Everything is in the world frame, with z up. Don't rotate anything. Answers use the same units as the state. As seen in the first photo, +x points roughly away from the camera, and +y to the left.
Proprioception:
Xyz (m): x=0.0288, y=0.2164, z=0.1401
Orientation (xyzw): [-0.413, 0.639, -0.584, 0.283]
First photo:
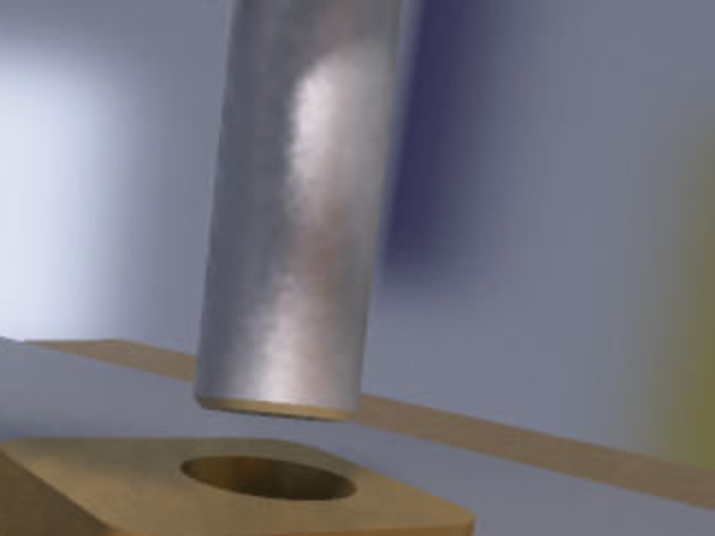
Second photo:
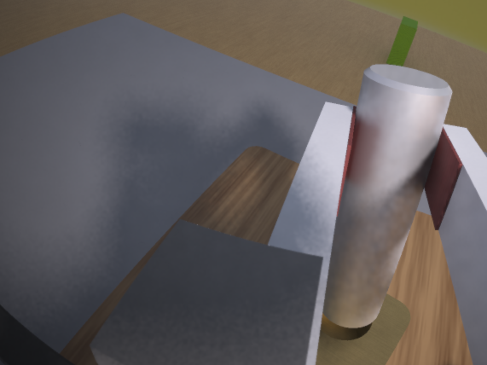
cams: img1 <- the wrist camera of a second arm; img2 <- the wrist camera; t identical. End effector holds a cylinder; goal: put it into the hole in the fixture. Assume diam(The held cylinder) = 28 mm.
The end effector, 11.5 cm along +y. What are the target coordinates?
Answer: x=0.0288, y=0.3314, z=0.1401
